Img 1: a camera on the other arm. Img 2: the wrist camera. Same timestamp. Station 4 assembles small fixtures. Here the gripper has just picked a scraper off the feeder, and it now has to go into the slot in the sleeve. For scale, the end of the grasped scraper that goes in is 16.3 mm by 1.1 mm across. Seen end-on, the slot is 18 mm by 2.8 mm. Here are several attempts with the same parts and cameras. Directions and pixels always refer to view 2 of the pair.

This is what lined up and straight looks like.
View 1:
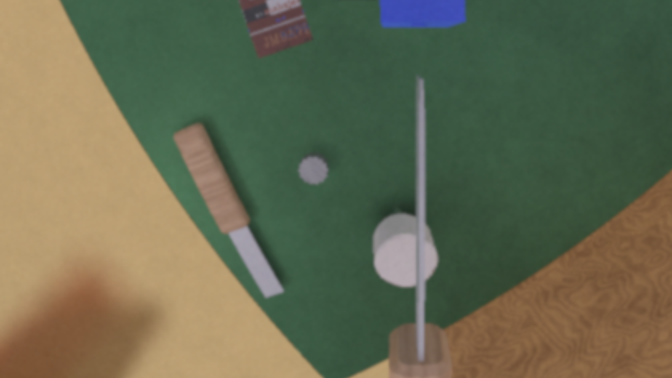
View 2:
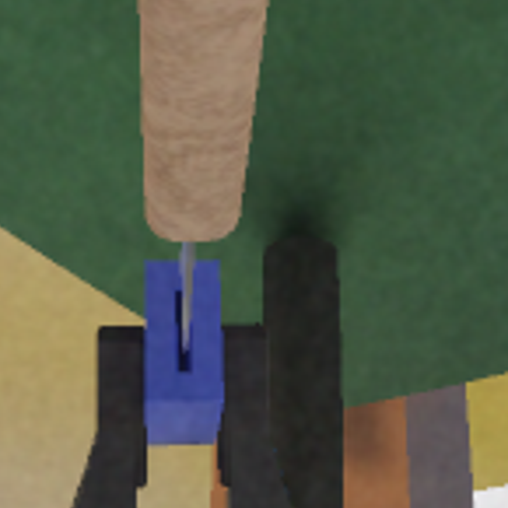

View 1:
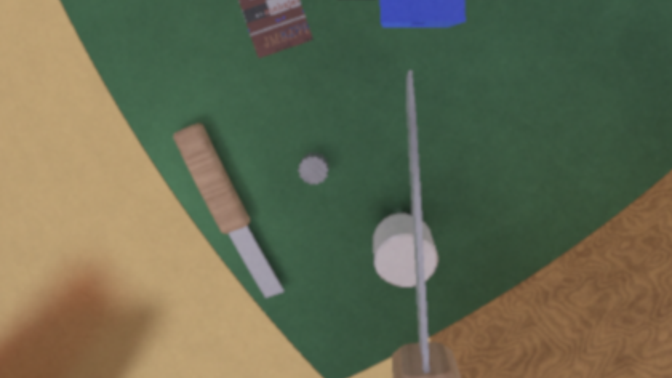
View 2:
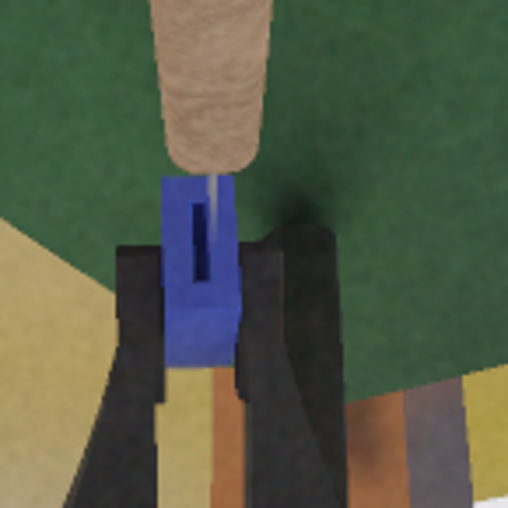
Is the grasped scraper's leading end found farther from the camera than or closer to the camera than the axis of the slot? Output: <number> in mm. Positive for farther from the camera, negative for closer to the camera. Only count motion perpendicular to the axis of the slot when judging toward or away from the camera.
2.3
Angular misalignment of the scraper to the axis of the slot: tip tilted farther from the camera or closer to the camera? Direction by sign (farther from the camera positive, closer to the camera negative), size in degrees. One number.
10
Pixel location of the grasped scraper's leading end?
(212, 210)
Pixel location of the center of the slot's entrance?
(200, 241)

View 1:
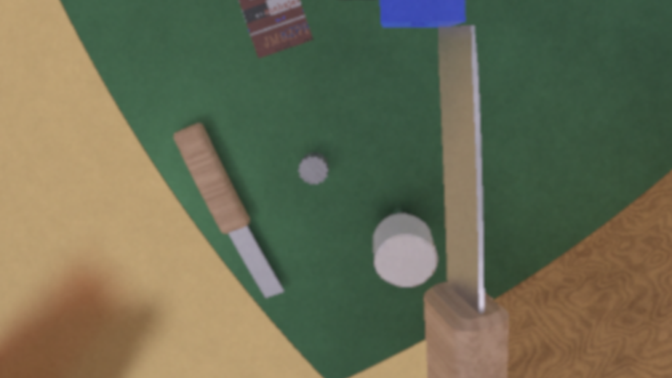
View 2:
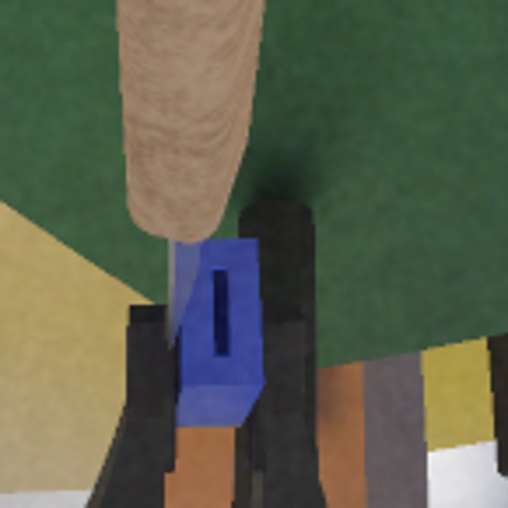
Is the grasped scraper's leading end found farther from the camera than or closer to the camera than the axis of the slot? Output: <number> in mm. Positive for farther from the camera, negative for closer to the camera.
-2.2
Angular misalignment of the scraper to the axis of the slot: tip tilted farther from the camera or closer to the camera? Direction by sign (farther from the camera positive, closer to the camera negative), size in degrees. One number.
-2
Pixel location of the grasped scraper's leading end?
(182, 312)
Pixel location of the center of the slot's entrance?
(221, 311)

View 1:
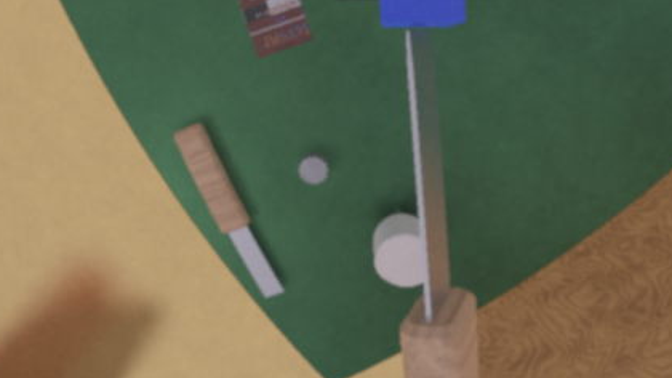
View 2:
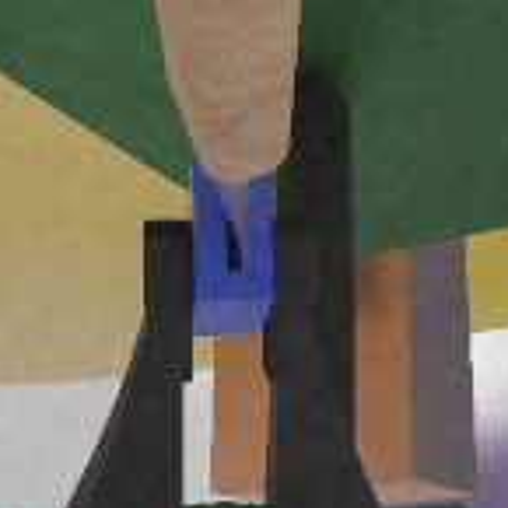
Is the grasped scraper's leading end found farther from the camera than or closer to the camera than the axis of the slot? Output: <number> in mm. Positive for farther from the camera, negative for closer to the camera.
0.3
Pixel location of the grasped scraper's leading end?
(233, 223)
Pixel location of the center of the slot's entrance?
(232, 226)

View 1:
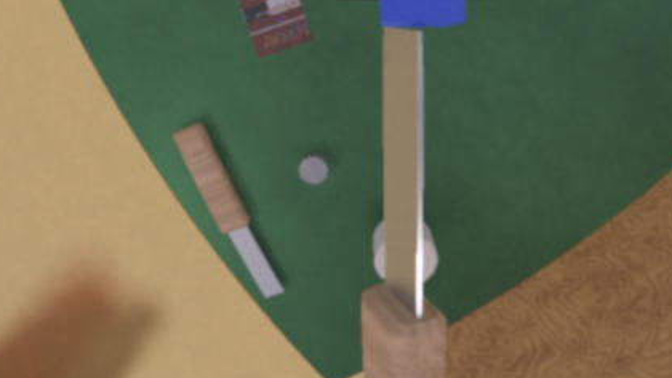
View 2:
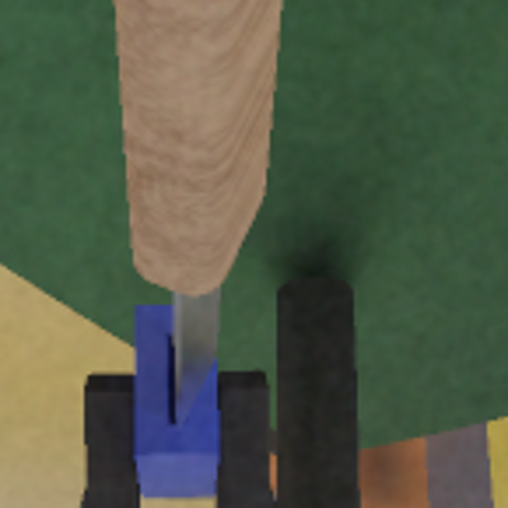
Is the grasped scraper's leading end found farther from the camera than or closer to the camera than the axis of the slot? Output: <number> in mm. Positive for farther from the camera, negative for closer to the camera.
-3.4
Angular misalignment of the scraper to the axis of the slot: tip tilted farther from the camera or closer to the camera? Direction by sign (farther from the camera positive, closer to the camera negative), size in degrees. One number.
-5
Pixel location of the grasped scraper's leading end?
(196, 393)
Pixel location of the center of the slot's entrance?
(175, 378)
